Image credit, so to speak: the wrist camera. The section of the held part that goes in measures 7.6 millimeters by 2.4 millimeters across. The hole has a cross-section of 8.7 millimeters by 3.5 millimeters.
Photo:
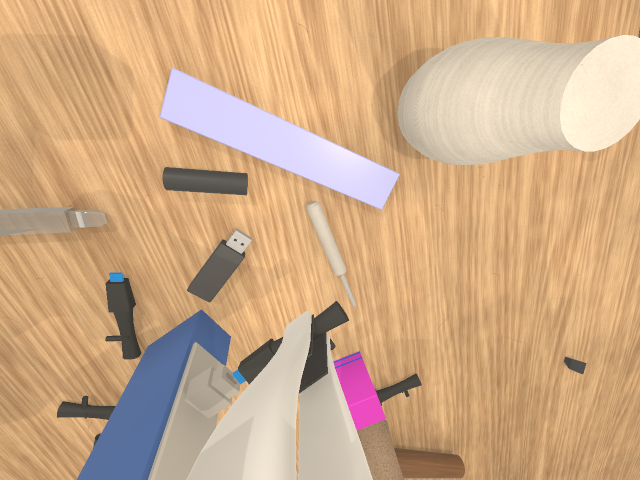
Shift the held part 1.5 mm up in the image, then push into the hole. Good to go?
Not yet. Turn the held part 15° counterclockwise, as seen from its back end. Then make that move, and guide it straight in.
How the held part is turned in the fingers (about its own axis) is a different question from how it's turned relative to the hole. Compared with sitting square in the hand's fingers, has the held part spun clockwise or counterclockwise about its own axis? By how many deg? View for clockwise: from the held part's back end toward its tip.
Hard to tell from this view: somewhere between 18° clockwise and 11° counterclockwise. A closer look or another angle would help.
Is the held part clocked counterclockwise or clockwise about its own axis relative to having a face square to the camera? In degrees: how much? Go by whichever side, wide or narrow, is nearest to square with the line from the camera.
Unclear from this view: somewhere between 5° counterclockwise and 34° counterclockwise. A closer look or another angle would help.
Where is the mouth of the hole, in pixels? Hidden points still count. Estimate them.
(231, 378)
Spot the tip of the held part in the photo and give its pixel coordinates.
(237, 378)
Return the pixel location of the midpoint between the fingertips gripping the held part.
(308, 330)
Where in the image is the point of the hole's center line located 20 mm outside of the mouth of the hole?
(262, 357)
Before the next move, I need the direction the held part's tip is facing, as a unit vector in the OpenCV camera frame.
[-0.83, 0.56, 0.09]
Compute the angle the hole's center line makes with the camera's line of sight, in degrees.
59°
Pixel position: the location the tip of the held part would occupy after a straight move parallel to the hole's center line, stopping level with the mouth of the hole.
(233, 380)
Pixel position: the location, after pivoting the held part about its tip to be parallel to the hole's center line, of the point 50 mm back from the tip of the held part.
(315, 326)
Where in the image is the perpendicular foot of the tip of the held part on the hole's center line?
(235, 375)
